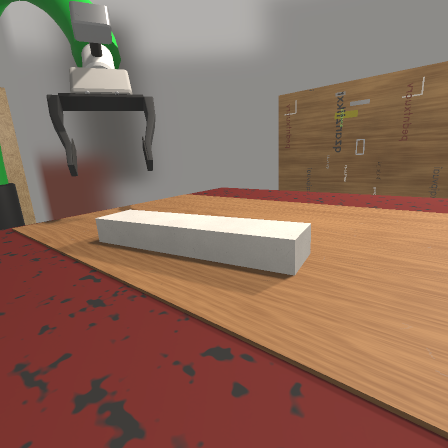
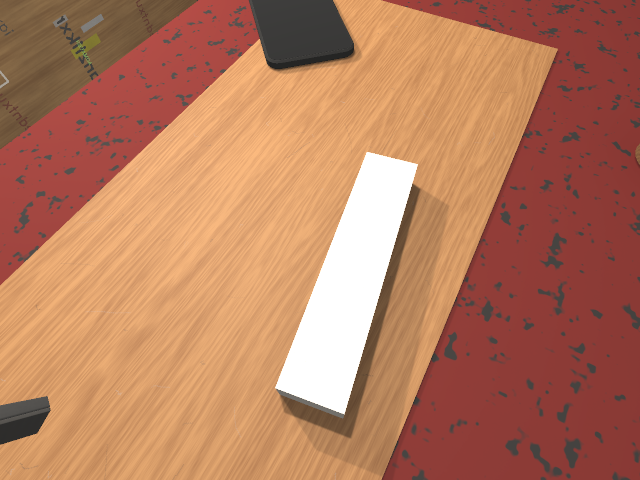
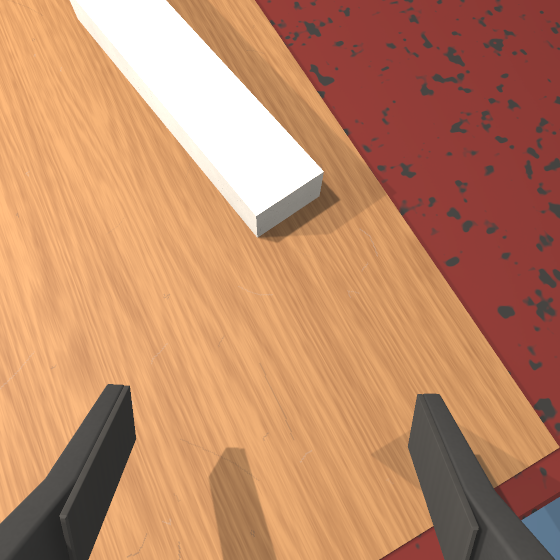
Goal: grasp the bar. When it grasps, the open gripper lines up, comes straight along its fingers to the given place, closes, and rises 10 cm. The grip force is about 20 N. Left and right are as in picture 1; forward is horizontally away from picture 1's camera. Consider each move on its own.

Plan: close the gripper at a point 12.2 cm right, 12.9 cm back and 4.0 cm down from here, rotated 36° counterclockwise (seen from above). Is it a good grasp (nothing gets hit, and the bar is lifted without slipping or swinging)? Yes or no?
Yes

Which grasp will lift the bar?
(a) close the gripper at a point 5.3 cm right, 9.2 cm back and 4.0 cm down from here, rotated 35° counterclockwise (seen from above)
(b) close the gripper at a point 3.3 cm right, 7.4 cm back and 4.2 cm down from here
(a)

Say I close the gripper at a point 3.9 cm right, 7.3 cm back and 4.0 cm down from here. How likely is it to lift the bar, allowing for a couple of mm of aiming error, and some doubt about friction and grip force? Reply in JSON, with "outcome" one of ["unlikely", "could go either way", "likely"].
{"outcome": "unlikely"}

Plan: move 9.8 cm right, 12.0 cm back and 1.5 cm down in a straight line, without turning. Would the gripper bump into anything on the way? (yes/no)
no

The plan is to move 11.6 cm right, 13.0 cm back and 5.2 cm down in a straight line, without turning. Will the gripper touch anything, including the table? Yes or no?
Yes

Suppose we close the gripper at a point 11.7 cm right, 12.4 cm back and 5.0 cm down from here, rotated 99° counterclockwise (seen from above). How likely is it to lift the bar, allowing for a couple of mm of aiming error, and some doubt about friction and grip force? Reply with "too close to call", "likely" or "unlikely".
unlikely

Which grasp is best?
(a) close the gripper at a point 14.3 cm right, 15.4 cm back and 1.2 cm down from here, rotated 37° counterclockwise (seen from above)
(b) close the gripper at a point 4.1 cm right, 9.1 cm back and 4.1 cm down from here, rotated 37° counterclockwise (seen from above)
(b)

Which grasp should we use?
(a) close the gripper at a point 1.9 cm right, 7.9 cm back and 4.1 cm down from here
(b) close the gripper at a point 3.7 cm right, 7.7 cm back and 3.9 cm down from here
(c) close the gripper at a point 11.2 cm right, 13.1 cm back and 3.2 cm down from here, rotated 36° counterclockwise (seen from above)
(c)

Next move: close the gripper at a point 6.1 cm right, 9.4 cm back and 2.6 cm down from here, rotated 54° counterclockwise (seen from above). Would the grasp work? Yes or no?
No

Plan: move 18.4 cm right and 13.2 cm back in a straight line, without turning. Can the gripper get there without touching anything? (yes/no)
yes

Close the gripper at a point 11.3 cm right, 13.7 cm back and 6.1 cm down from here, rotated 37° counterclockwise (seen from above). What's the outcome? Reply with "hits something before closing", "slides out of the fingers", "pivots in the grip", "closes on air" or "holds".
hits something before closing

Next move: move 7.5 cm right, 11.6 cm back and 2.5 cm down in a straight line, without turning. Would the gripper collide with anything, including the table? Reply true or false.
false
